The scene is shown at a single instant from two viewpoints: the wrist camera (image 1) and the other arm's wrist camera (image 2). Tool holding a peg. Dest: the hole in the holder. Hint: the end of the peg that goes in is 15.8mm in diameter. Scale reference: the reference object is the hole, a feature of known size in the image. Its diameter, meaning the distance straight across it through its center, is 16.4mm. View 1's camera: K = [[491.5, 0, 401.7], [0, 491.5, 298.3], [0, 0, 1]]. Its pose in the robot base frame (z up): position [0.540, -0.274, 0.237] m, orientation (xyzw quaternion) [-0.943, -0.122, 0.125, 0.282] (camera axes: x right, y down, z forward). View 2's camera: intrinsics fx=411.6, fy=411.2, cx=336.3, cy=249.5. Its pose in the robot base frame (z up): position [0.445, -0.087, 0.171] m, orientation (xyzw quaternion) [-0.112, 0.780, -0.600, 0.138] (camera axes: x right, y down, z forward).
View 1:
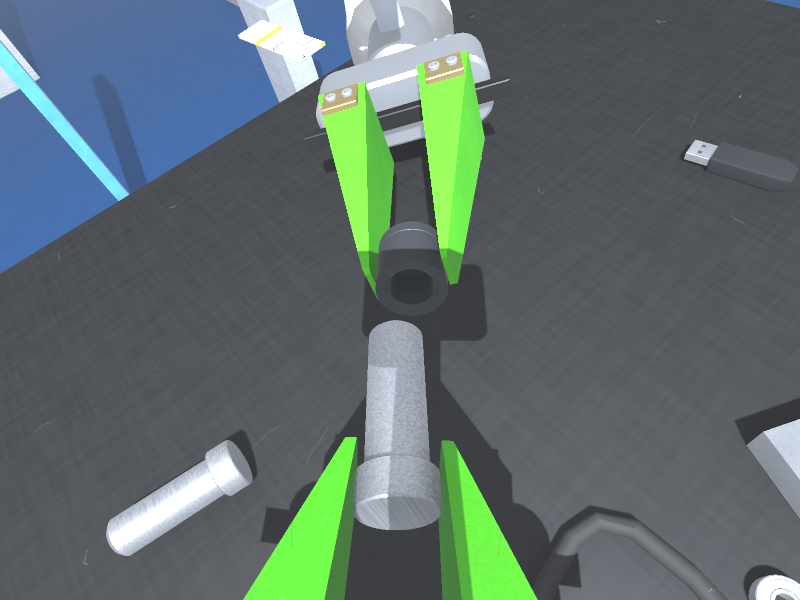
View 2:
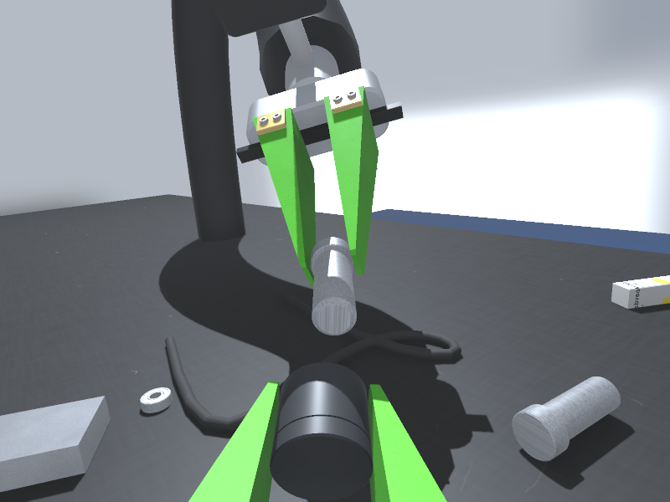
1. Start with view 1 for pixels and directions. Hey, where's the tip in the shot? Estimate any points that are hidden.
[395, 333]
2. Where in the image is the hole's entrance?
[411, 289]
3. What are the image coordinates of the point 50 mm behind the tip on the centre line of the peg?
[397, 501]
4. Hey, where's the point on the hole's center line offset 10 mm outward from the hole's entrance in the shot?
[411, 309]
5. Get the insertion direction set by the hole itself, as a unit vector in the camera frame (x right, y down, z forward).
[0.02, -0.67, 0.74]
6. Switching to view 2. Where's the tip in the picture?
[334, 320]
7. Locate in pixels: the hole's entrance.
[324, 395]
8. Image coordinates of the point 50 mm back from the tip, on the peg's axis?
[332, 259]
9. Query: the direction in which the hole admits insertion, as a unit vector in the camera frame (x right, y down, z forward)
[0.00, 0.45, -0.89]
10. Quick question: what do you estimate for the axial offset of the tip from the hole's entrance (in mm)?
27.0 mm
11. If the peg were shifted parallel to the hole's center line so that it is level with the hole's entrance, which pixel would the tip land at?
[334, 376]
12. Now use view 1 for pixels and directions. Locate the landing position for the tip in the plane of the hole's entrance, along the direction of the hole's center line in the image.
[397, 275]
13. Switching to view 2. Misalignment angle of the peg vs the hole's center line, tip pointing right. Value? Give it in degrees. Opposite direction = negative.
1.1
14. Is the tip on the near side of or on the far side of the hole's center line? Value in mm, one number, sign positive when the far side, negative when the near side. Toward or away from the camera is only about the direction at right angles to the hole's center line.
-7.4
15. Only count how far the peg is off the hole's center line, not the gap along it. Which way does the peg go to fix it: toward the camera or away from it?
Away from the camera, 7.4 mm.
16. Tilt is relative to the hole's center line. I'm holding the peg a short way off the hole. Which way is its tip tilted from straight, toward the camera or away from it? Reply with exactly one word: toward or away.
toward
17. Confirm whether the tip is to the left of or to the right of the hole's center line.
Right
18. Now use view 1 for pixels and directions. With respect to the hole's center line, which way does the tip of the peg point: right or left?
Left
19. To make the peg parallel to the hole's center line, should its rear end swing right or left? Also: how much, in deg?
Left, 2.0 degrees
